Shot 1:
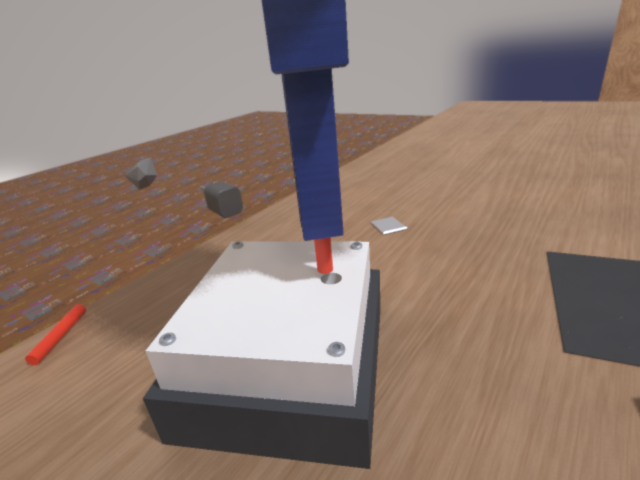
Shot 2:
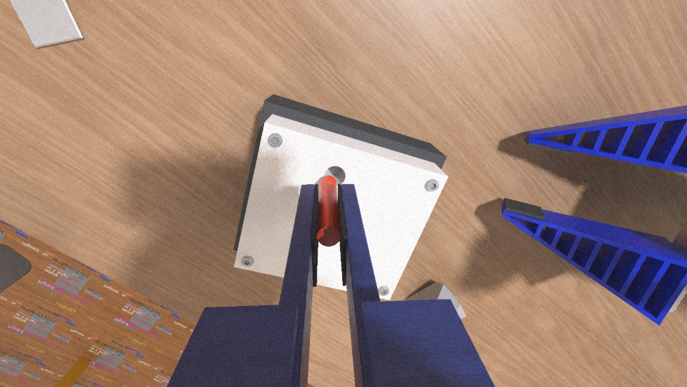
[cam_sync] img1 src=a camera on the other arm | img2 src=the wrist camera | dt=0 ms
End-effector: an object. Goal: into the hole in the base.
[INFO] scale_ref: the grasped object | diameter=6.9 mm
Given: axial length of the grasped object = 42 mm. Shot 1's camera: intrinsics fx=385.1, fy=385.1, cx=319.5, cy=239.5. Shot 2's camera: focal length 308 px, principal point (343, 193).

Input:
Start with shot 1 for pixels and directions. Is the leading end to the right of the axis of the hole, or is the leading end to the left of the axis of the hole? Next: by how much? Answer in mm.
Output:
left, 2.1 mm

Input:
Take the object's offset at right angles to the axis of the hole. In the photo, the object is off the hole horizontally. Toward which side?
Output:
The left side

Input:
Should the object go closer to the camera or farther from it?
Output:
Closer

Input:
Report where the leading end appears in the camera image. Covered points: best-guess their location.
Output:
(325, 269)

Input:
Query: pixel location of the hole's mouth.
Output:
(331, 278)

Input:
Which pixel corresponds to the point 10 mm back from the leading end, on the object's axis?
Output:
(323, 248)

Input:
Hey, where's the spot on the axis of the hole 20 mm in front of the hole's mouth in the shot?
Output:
(327, 236)

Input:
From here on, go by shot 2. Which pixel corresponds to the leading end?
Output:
(328, 183)

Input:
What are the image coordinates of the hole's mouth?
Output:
(334, 176)

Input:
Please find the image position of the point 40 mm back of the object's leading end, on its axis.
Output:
(328, 233)

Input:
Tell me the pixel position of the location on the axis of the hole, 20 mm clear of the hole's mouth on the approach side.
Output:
(336, 195)

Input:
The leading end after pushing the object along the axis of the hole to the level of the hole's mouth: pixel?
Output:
(328, 180)

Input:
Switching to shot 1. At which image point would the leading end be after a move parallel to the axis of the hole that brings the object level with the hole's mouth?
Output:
(325, 275)
